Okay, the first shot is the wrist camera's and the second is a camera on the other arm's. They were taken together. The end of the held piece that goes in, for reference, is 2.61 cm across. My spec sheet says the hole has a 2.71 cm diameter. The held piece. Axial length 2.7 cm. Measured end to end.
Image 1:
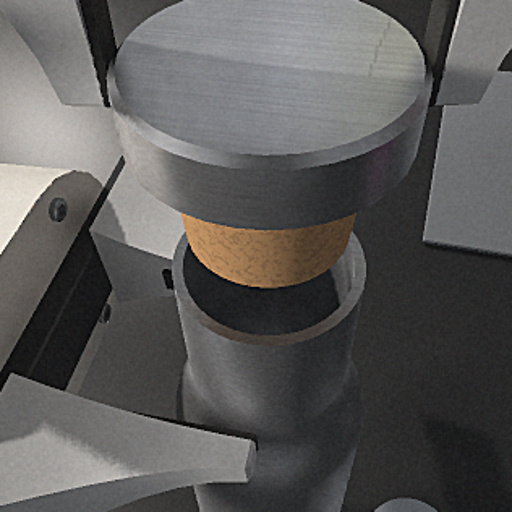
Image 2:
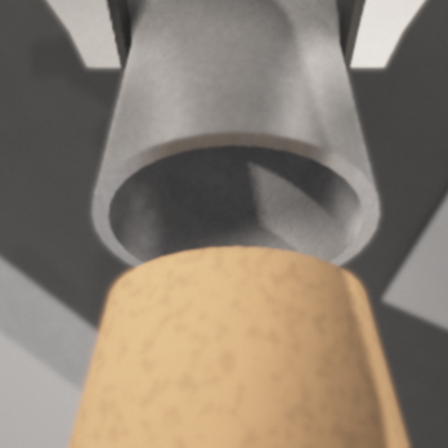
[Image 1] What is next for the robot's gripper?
It's lined up and straight, so slide it straight in.

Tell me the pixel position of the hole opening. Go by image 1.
[268, 261]

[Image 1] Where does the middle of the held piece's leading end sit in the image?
[268, 221]

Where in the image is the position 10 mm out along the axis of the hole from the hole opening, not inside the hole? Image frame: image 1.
[268, 217]

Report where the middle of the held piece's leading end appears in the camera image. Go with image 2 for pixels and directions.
[237, 310]

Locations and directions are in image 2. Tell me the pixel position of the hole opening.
[235, 228]

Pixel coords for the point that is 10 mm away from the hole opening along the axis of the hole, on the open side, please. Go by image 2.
[235, 320]

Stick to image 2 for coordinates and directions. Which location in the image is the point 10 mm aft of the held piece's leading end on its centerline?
[238, 431]

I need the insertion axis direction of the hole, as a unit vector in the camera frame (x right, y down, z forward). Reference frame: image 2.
[0.00, -0.74, 0.67]

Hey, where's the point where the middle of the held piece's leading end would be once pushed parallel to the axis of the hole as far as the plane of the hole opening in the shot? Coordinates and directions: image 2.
[237, 228]

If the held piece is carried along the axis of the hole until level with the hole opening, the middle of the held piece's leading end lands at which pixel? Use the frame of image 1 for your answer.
[268, 260]
